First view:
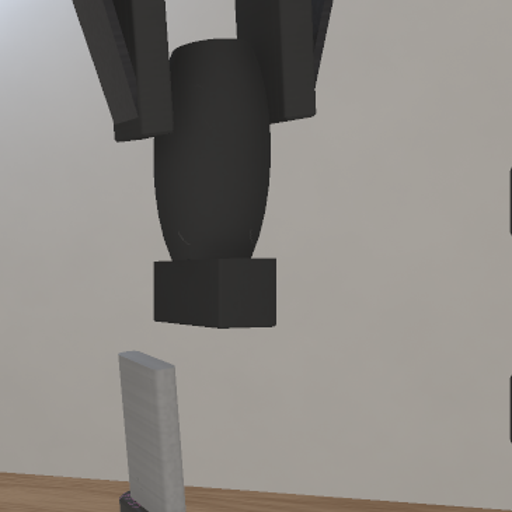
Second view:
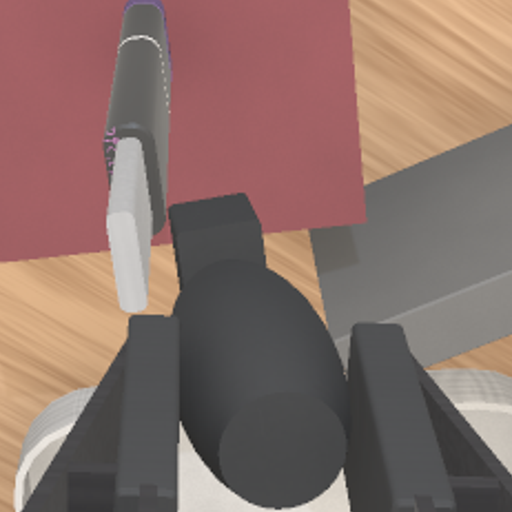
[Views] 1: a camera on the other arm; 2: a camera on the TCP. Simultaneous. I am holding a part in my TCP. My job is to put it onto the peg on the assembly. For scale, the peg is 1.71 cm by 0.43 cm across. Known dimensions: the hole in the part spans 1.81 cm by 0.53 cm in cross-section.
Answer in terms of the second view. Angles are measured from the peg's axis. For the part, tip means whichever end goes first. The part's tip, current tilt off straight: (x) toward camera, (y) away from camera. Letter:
y

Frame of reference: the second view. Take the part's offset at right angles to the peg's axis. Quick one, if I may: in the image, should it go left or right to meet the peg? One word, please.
left

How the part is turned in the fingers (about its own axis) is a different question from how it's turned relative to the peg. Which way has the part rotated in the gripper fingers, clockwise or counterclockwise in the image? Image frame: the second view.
Counterclockwise

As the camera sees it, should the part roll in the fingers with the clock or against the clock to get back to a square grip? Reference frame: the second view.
with the clock

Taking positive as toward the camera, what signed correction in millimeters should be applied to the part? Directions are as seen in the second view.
-0.9 mm

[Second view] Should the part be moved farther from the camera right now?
Yes

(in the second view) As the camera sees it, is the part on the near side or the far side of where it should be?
the near side

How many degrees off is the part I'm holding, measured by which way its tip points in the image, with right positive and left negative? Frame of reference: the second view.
-6°

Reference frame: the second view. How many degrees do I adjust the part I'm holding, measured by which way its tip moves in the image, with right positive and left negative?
6°
